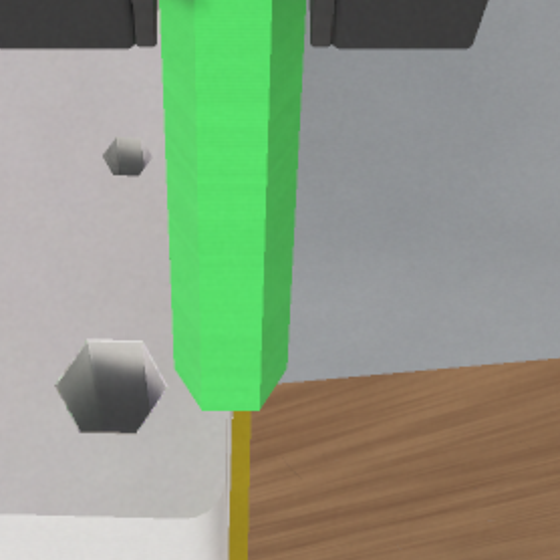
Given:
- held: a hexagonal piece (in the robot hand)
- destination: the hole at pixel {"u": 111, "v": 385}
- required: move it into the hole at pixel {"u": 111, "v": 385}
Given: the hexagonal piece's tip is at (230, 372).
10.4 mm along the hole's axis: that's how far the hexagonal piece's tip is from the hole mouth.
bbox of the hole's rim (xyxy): [59, 341, 163, 432]
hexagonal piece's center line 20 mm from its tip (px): (231, 245)
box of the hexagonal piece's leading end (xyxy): [185, 338, 275, 408]
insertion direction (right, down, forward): [0.00, 0.52, 0.85]
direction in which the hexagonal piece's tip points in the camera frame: [0.00, 0.68, 0.73]
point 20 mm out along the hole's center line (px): (97, 306)
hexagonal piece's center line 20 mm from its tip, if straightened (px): (230, 285)
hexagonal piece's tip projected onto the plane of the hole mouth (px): (230, 410)

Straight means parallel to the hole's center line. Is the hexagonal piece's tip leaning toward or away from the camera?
It's leaning toward the camera.

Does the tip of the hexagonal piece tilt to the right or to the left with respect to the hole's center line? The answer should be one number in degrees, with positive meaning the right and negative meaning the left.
-2

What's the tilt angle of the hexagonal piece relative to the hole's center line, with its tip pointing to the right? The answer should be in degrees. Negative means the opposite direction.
-2

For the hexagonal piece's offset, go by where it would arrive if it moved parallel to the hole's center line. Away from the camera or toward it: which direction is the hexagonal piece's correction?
Away from the camera.
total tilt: 12°
